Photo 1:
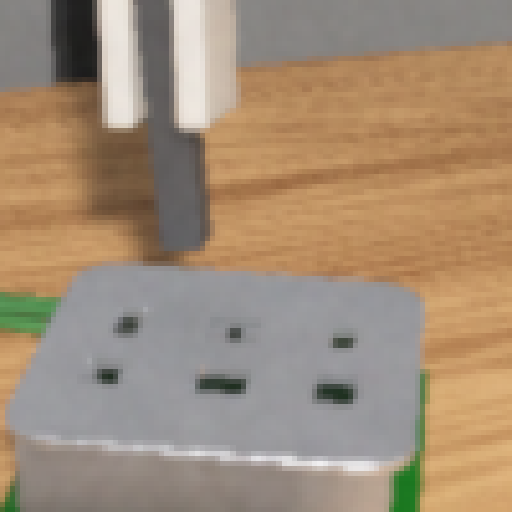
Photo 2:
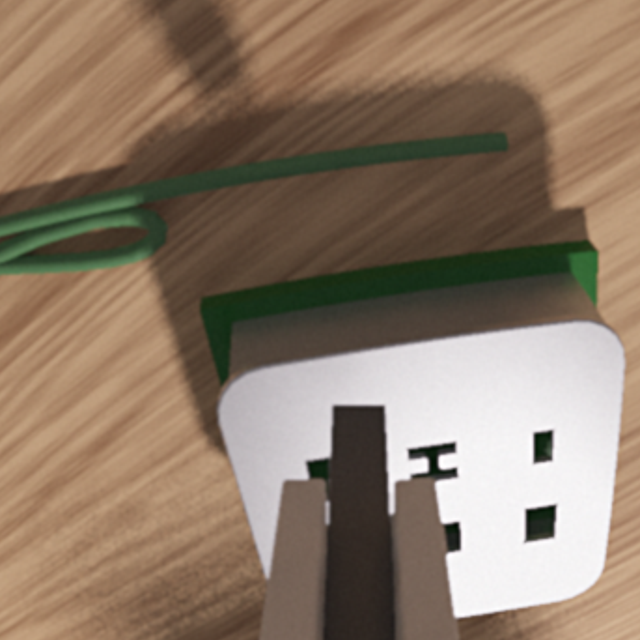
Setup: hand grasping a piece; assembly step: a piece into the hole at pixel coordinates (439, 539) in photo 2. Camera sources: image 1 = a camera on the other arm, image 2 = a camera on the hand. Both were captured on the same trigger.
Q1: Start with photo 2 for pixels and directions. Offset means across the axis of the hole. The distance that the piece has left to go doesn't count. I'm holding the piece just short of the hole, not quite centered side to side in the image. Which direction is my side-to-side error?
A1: Leftward.
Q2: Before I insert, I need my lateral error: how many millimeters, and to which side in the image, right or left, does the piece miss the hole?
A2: 9.5 mm, left
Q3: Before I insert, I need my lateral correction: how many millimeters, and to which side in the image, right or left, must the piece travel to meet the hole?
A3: 9.5 mm, right
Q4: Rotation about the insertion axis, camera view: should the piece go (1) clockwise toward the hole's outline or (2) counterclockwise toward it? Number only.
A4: 2
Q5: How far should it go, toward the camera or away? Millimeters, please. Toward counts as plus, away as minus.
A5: -37.2 mm
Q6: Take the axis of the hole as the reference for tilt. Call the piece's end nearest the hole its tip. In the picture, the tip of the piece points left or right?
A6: right
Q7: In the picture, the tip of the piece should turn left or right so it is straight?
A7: left
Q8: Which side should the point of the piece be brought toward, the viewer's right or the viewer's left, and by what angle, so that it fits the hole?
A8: The viewer's left, 5°
